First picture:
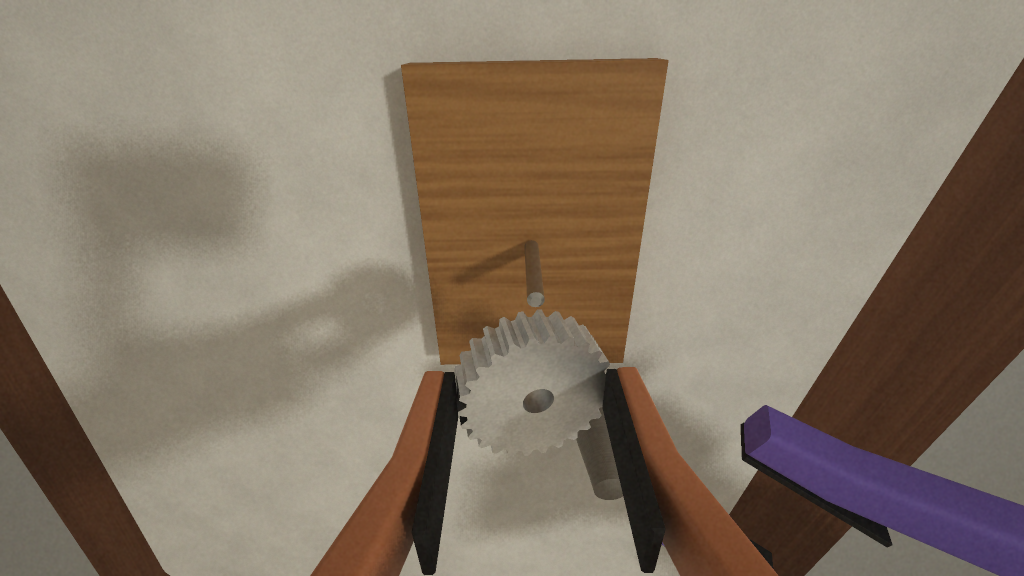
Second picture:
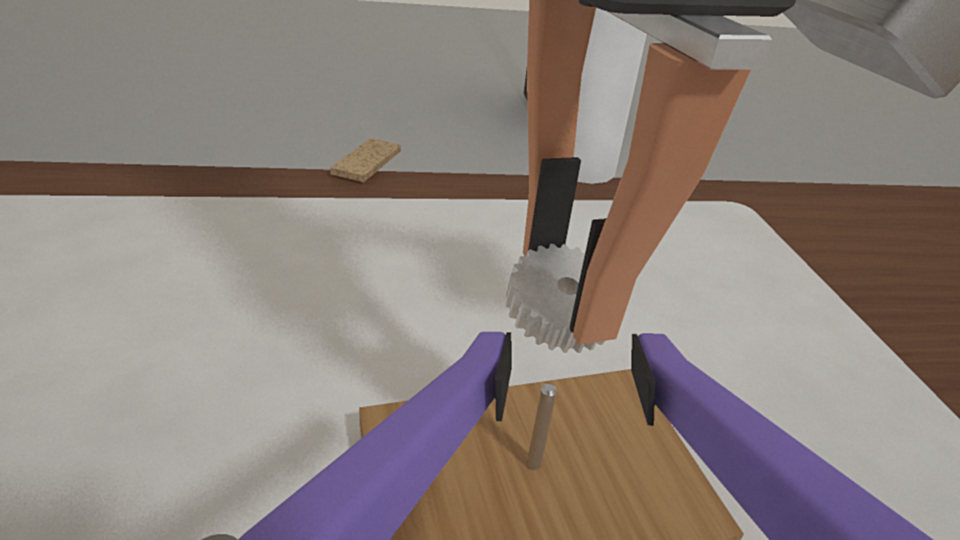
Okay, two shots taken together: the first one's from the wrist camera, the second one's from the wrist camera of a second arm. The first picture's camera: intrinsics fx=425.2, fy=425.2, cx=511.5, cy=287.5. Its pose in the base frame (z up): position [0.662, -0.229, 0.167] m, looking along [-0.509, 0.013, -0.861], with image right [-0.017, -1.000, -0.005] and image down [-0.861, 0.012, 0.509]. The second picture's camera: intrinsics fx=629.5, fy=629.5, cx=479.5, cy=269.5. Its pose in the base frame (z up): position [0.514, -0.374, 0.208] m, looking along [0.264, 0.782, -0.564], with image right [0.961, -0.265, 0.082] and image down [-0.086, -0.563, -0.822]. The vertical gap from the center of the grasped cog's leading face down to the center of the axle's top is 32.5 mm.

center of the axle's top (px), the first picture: (536, 301)
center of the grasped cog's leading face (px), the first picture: (527, 371)
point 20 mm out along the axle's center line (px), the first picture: (539, 341)
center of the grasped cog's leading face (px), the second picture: (561, 306)
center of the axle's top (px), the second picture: (549, 387)
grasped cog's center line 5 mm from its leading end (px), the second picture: (564, 296)
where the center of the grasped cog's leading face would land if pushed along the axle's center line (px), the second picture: (546, 380)
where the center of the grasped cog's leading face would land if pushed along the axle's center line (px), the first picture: (524, 300)
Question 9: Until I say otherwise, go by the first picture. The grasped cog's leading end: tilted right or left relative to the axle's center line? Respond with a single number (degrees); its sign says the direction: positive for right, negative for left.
-12.7
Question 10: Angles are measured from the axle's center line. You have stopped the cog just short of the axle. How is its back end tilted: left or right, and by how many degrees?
Right, 12.7°
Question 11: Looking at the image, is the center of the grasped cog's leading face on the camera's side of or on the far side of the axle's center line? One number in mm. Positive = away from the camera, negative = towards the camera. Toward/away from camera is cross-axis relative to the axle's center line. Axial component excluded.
-0.5
